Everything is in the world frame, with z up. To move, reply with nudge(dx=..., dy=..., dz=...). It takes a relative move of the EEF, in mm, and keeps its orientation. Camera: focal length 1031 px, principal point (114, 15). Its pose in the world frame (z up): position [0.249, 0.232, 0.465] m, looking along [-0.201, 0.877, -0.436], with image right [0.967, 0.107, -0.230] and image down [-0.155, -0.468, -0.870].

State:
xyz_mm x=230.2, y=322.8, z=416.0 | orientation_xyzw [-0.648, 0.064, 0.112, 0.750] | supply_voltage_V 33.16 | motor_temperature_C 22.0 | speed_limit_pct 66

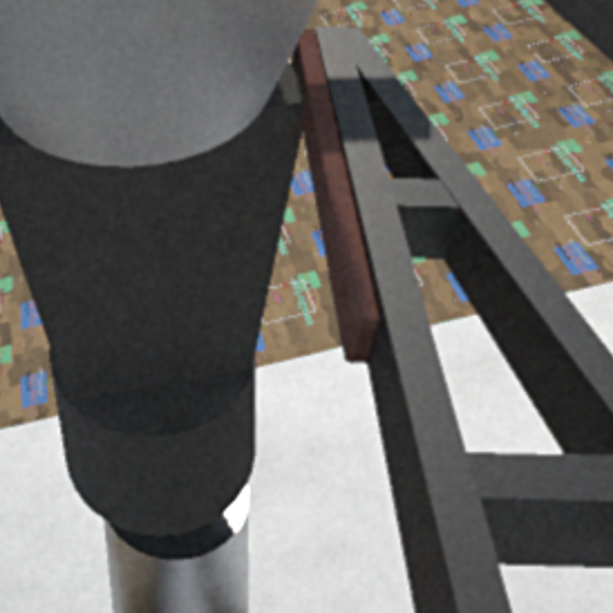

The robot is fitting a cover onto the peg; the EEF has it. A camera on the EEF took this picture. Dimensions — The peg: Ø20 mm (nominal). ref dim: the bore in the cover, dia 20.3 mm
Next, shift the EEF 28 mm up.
nudge(dx=0.0, dy=0.0, dz=28.0)
